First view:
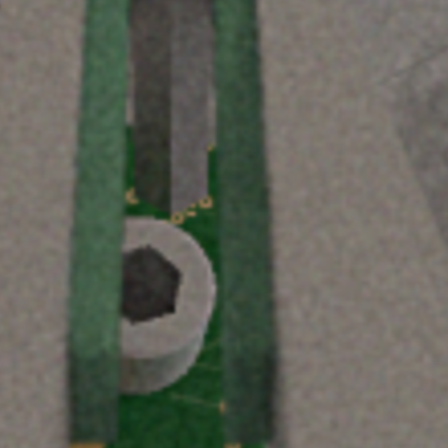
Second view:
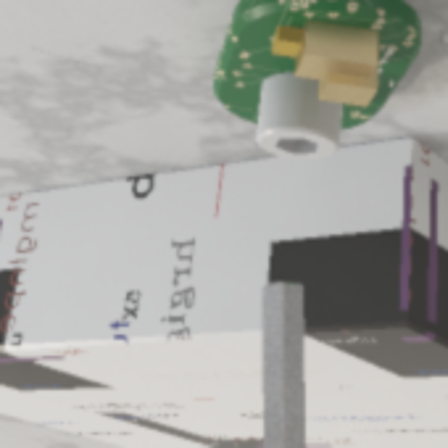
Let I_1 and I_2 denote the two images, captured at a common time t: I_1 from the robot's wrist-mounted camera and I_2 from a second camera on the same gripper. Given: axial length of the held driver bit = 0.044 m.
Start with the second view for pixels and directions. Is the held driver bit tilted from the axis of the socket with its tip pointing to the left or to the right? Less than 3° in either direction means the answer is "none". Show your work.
Tip at (283, 286)
10 mm back along its center line: (284, 380)
If it were straight, that would be at (275, 380)
The difference has a component of 9.0 px to the right
At about 9.01 px/mm, that's 9.0 / 9.01 = 1.0 mm
Its tail end leans asin(1.0 / 10) = 6° that way, so its tip points to the left
So: Left

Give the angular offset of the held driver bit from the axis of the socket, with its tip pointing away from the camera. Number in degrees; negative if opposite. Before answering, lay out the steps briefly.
Tip at (283, 286)
10 mm back along its center line: (284, 380)
If it were straight, that would be at (275, 380)
The difference has a component of 0.1 px further from the camera
At about 1.71 px/mm, that's 0.1 / 1.71 = 0.1 mm
Its tail end leans asin(0.1 / 10) = 1° that way, so its tip points nearer to the camera
So: -1

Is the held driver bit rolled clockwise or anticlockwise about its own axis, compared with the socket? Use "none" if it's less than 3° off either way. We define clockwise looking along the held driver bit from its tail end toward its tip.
Anticlockwise

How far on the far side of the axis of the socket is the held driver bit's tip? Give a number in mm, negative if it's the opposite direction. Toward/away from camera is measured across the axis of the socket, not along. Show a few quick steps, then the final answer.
The second view: tip at (283, 286), socket at (297, 146)
The first view: tip at (171, 179), socket at (141, 284)
Let g be the gap along the axis, d the offset away from the second view's camera, and s the offset to the right in the second view
s ≈ -0.4 mm
In the second view it looks 15.8 mm out along the axis: 0.94 g + 0.34 d = 15.8
In the first view it looks 6.9 mm out along the axis: 0.38 g + 0.91 d - 0.16 s = 6.9
Solving: g = 16.6 mm, d = 0.6 mm
So: 0.6
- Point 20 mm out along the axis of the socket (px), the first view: (170, 164)
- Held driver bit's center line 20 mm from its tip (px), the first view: (171, 34)
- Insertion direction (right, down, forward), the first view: [-0.10, 0.53, 0.84]
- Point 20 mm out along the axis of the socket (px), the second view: (283, 317)
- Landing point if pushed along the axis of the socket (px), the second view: (294, 147)
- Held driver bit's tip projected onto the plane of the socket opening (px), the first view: (147, 277)
